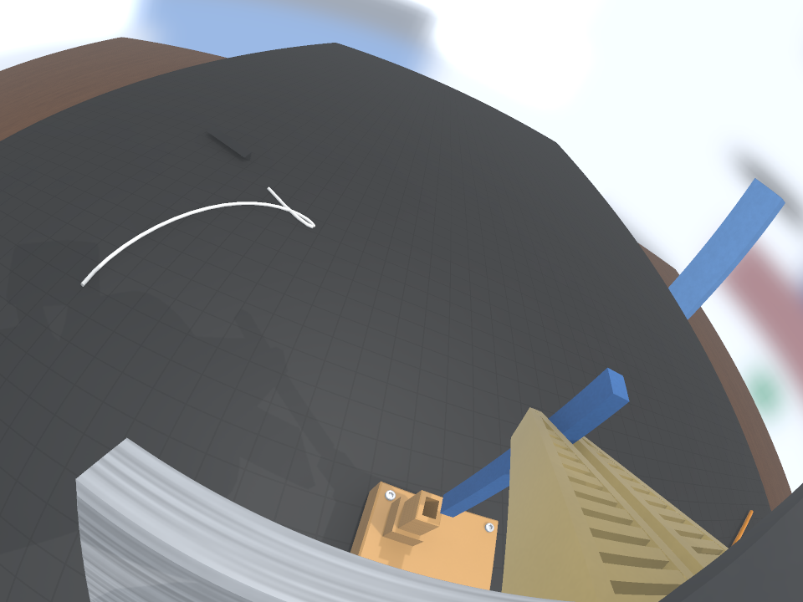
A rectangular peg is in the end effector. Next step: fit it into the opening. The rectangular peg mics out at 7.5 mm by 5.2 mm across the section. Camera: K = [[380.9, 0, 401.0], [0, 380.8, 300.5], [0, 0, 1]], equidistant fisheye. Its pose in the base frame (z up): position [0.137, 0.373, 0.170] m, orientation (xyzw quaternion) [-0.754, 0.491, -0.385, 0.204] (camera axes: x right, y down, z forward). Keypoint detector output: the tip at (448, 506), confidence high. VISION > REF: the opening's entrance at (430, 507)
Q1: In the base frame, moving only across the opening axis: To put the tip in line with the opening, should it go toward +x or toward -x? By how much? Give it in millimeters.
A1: +x, 1 mm
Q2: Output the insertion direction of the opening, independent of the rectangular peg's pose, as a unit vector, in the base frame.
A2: [0.00, 0.00, -1.00]
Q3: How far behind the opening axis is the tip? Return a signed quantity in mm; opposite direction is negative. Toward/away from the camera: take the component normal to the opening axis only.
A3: +2
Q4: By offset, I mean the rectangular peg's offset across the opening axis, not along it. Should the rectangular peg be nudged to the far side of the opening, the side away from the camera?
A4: No
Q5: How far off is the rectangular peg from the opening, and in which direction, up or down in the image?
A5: 3 mm down
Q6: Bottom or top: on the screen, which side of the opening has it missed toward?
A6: bottom
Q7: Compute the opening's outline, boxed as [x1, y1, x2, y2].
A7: [422, 496, 439, 519]
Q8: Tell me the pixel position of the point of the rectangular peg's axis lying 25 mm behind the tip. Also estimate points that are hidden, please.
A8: (487, 482)
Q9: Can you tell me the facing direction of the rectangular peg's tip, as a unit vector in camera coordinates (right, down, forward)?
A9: [-0.38, 0.69, 0.62]
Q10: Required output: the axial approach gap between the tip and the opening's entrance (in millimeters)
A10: 8 mm
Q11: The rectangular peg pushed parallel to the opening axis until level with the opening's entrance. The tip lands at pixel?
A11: (438, 512)
